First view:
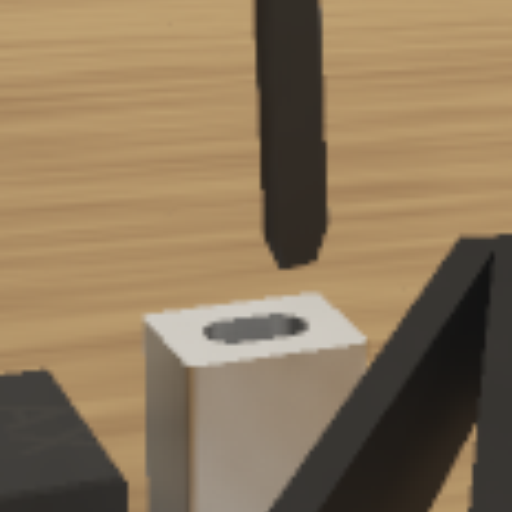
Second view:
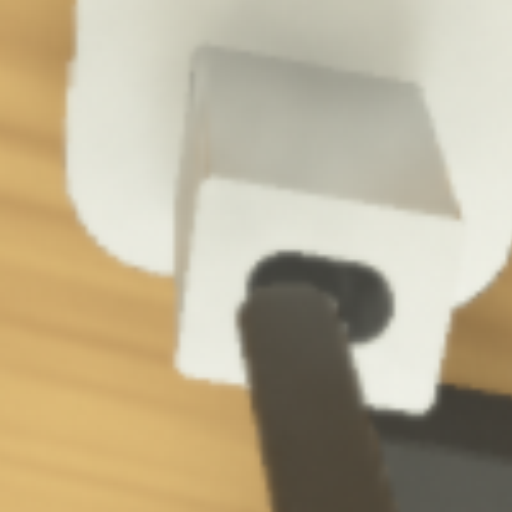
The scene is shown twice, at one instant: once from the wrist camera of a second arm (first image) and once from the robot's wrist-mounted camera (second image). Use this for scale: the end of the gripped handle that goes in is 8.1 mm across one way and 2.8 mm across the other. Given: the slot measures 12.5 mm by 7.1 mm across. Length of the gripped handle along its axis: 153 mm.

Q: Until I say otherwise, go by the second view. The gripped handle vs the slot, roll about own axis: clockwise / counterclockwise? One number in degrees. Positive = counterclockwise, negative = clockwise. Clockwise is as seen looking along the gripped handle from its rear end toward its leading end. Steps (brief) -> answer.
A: Across its leading end, its midline runs from (251, 297) to (313, 293)
Matched to the slot, that would run from (252, 290) to (313, 299)
So it's rolled about 13° counterclockwise
Answer: 13
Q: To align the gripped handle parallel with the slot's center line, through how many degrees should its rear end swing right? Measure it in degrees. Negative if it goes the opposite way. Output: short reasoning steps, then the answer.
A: Leading end at (282, 295)
30 mm back along its center line: (322, 462)
If it were straight, that would be at (302, 459)
The difference has a component of 19.4 px right
At about 14.76 px/mm, that's 19.4 / 14.76 = 1.3 mm
Its rear end leans asin(1.3 / 30) = 2° that way, so its leading end points left
Answer: -2
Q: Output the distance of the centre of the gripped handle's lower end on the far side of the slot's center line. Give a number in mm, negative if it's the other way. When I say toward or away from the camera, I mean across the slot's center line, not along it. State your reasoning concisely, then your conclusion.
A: The second view: leading end at (282, 295), slot at (320, 299)
The first view: leading end at (297, 263), slot at (255, 328)
Let g be the gap along the axis, d the offset away from the second view's camera, and s the offset to the right in the second view
s ≈ -2.9 mm
In the second view it looks -0.7 mm out along the axis: 0.35 g + 0.93 d + 0.02 s = -0.7
In the first view it looks 7.4 mm out along the axis: 0.92 g + 0.3 d - 0.23 s = 7.4
Solving: g = 8.6 mm, d = -3.9 mm
Answer: -3.9
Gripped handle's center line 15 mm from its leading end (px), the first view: (292, 139)
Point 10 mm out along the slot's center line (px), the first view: (255, 247)
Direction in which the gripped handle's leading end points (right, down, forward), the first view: [-0.03, 0.91, 0.42]
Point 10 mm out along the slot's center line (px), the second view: (327, 346)
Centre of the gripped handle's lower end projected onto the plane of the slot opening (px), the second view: (278, 256)
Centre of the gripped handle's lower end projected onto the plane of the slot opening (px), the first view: (296, 333)
